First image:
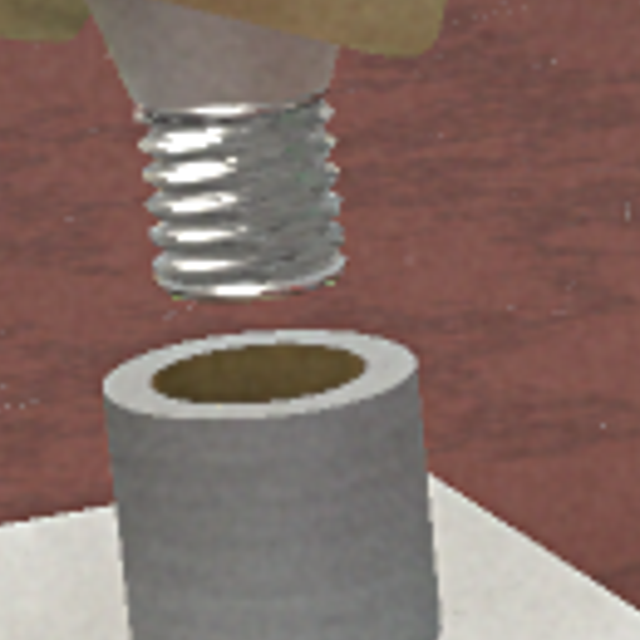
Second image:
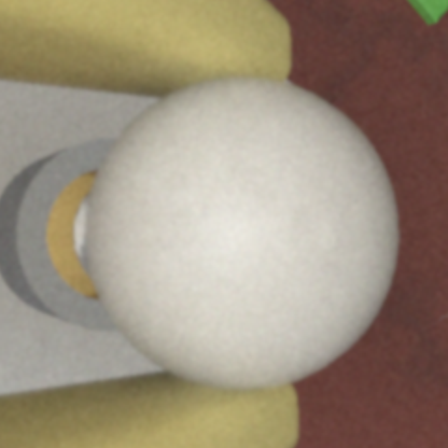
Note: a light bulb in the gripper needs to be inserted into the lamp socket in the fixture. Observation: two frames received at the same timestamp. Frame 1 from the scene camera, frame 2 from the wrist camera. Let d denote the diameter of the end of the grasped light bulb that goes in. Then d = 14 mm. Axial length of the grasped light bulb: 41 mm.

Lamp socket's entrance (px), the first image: (257, 373)
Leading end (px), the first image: (250, 278)
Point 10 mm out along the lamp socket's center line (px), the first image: (243, 238)
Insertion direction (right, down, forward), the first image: [0.13, 0.98, 0.17]
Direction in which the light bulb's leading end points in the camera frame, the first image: [0.13, 0.98, 0.17]
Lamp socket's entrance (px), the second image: (113, 234)
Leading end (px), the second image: (133, 234)
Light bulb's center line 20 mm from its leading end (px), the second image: (198, 233)
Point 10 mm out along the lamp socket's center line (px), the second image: (138, 234)
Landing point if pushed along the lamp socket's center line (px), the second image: (115, 234)
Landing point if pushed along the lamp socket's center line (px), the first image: (260, 372)
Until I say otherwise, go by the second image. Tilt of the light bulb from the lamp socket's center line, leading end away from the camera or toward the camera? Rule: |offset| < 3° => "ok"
ok
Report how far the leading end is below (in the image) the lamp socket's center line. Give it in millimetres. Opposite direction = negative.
0.0
